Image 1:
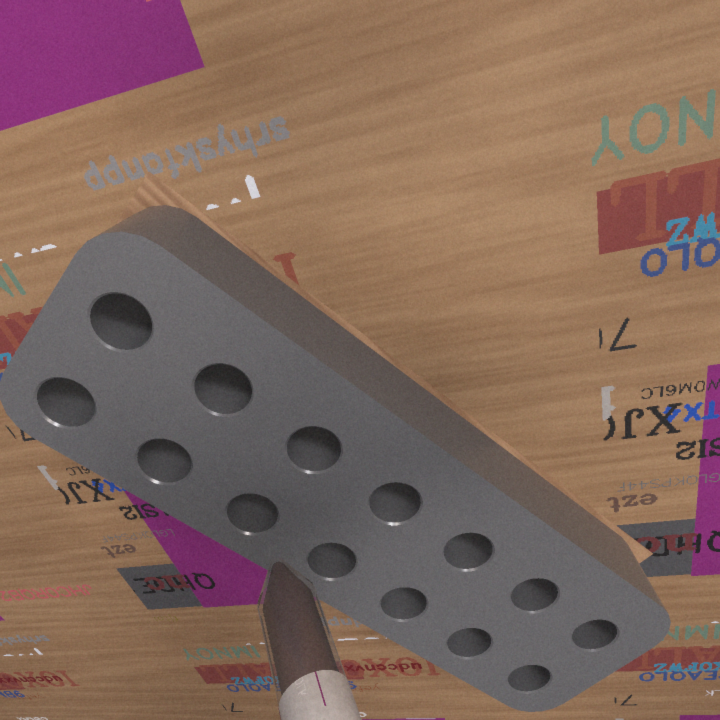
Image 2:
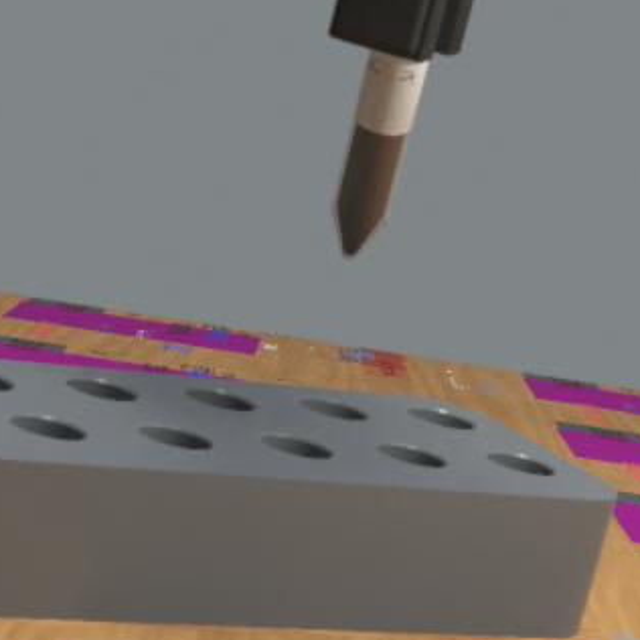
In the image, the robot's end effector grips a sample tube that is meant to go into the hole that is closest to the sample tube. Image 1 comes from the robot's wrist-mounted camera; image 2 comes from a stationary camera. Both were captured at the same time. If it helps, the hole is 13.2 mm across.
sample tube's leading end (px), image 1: (276, 563)
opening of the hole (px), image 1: (313, 450)
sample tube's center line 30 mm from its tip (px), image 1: (318, 710)
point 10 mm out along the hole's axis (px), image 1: (310, 476)
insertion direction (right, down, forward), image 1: [0.00, -0.44, 0.90]
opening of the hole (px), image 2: (295, 445)
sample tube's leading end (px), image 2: (348, 256)
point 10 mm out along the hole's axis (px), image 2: (309, 392)
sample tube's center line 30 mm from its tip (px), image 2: (385, 110)
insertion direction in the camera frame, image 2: [-0.24, 0.95, 0.22]
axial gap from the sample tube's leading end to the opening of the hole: 35.1 mm
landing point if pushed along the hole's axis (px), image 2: (300, 441)
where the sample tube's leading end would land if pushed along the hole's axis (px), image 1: (296, 451)
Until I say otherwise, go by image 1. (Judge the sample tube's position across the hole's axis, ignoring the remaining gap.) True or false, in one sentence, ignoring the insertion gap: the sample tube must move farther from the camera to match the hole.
False, it must not move farther from the camera.
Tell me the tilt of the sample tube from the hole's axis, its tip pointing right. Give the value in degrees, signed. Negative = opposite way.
-18
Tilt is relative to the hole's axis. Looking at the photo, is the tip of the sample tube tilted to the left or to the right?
To the left.
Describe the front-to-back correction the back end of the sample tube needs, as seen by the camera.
Leaning away from the camera
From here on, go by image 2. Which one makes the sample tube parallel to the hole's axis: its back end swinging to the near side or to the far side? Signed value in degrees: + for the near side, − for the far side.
-19
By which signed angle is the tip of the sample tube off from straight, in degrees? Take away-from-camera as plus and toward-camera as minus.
+19°
